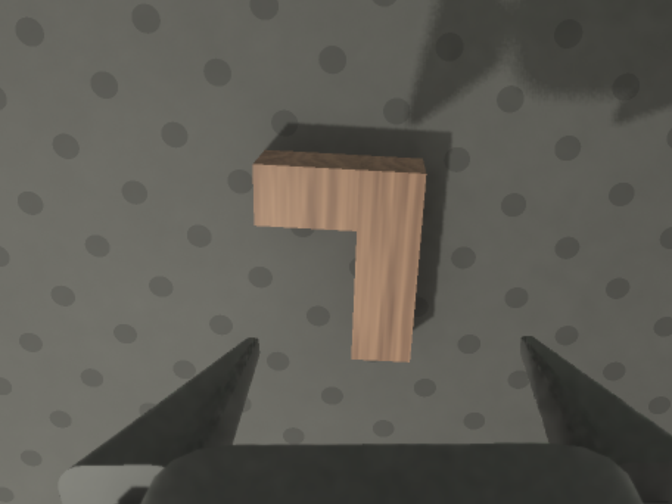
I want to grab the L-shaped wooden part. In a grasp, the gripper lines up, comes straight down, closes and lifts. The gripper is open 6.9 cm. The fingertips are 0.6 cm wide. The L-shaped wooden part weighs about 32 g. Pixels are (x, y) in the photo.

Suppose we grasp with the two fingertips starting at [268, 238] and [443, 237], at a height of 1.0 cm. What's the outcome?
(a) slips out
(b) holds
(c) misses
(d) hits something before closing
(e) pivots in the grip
b
